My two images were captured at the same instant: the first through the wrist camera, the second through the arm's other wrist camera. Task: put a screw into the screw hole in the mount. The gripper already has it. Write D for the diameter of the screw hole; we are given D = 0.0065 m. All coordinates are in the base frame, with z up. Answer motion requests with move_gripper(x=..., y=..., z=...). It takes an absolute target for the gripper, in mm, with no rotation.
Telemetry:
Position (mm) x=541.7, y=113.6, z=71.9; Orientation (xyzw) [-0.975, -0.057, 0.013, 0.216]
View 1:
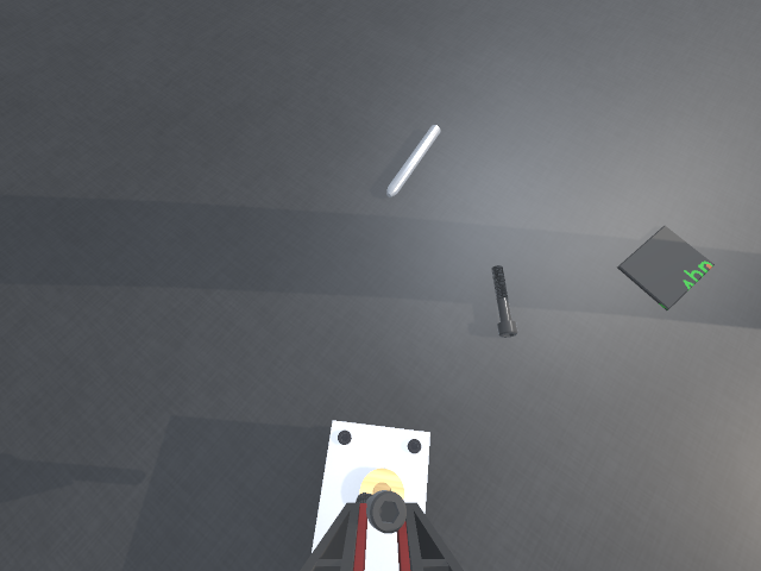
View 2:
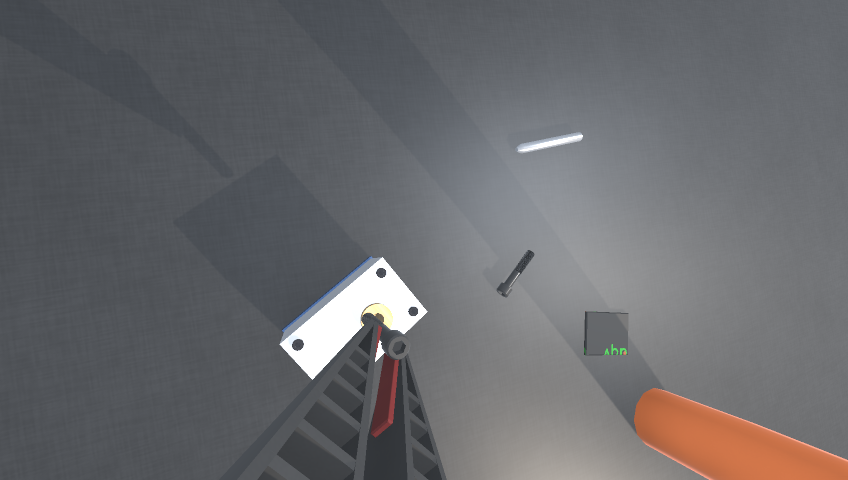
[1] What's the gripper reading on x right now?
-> 541.7
